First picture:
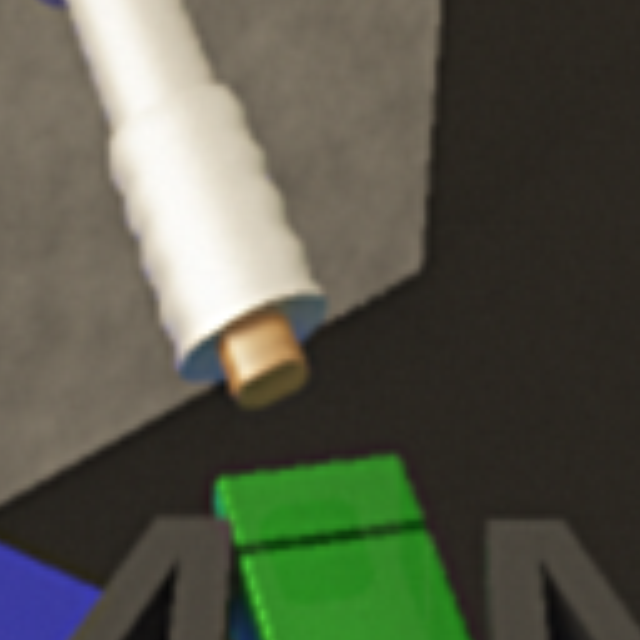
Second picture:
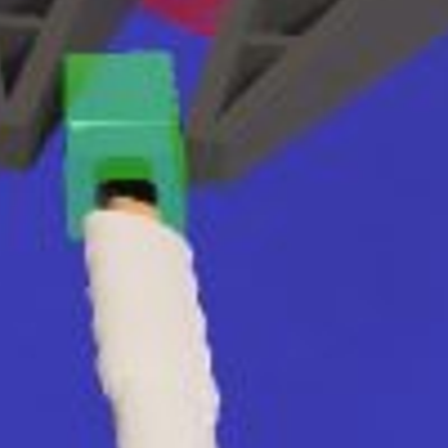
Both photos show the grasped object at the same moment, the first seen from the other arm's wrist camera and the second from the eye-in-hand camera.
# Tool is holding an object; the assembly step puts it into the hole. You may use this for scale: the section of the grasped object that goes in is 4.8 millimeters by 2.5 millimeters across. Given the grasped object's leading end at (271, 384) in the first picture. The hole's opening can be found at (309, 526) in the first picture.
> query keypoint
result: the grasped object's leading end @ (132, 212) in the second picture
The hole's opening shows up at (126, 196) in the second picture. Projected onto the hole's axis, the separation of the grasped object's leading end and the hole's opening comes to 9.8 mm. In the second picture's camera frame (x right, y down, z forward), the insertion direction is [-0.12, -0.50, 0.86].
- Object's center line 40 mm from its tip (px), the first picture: (150, 69)
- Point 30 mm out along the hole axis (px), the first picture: (217, 253)
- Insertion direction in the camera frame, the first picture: [0.24, 0.51, -0.82]
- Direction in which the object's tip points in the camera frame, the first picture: [0.26, 0.51, -0.82]
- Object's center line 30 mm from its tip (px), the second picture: (158, 386)
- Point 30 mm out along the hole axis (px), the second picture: (140, 361)
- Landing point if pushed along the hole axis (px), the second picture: (128, 163)
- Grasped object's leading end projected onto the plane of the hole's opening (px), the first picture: (305, 481)

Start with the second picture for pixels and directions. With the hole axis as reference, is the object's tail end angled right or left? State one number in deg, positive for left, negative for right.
-1

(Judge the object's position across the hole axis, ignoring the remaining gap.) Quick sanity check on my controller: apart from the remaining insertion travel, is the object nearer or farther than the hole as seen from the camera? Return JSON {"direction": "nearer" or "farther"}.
{"direction": "nearer"}

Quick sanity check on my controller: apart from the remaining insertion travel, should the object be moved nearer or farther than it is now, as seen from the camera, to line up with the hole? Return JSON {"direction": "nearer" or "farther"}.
{"direction": "farther"}

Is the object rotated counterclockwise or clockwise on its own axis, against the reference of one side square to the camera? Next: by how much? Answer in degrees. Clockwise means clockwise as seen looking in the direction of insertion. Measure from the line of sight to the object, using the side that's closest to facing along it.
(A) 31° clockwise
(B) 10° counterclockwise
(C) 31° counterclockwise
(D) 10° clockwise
A

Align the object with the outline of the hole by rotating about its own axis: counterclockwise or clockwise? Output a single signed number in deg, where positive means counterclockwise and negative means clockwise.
+24

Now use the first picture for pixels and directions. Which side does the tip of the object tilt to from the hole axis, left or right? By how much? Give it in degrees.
Right, 1°

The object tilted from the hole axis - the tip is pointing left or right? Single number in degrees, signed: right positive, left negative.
+1
